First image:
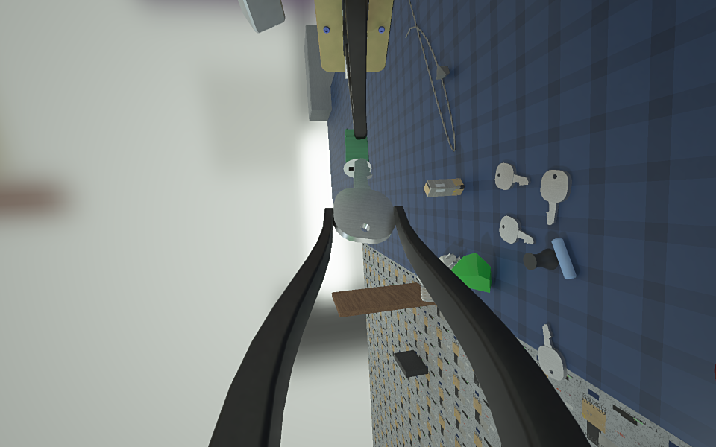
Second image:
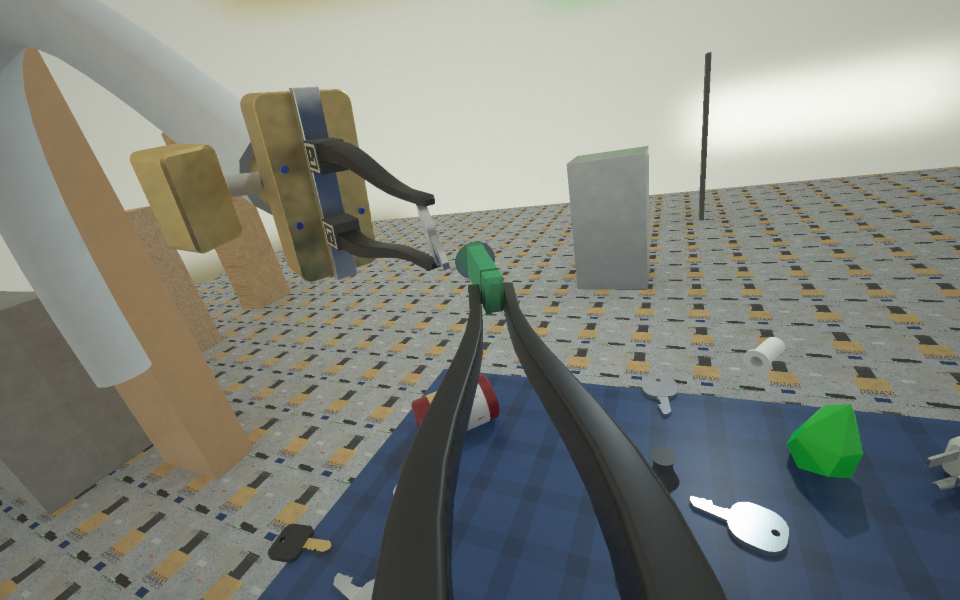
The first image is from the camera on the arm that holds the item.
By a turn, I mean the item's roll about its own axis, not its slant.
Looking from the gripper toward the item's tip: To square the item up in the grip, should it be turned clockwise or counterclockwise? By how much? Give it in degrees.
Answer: counterclockwise, 11°

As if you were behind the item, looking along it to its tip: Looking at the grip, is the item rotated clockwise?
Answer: yes
